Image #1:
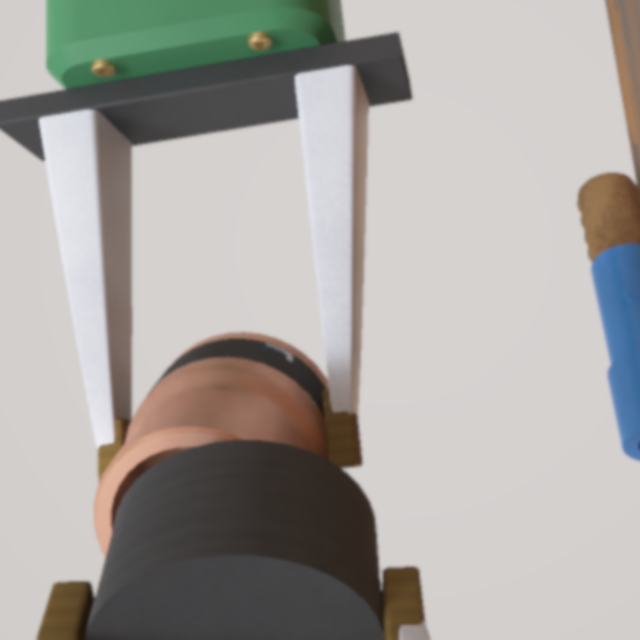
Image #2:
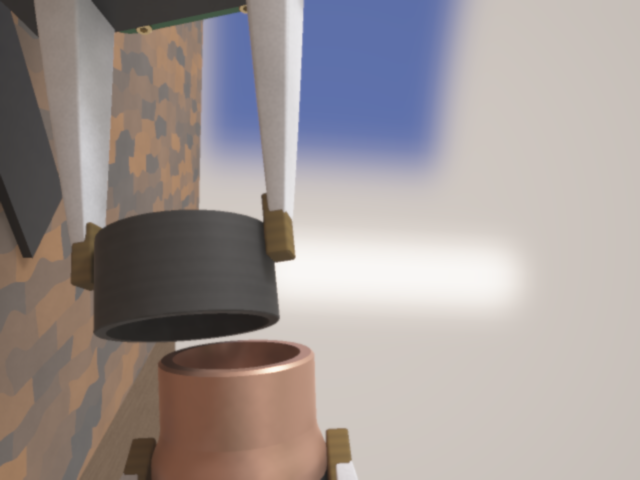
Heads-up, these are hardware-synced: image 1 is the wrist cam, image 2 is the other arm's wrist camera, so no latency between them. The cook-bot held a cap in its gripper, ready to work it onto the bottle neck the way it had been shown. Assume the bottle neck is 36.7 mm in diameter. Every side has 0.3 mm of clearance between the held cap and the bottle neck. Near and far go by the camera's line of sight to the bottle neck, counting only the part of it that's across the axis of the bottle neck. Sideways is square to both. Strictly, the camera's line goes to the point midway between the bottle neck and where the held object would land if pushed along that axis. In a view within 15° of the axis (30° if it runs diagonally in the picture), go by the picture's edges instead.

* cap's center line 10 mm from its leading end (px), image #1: (243, 586)
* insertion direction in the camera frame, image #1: [0.04, -0.24, 0.97]
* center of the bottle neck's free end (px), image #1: (196, 526)
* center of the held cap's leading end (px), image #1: (247, 534)
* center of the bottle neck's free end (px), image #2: (237, 353)
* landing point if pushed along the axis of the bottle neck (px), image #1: (255, 513)
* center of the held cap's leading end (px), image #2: (190, 328)
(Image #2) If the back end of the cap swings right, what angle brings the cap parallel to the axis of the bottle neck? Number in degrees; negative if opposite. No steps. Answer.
1
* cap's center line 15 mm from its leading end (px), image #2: (188, 267)
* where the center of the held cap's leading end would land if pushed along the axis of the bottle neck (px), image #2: (191, 356)
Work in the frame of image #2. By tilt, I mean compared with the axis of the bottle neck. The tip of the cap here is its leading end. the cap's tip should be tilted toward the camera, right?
no
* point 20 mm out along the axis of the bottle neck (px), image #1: (161, 599)
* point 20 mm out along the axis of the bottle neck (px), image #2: (234, 270)
